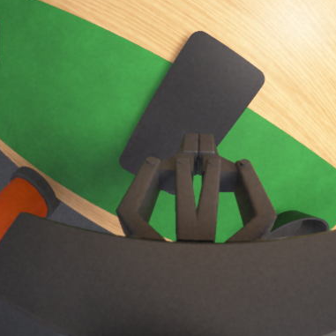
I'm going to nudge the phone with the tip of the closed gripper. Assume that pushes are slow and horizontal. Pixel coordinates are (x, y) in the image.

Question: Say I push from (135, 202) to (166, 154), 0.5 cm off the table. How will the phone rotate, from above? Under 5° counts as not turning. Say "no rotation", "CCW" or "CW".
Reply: no rotation
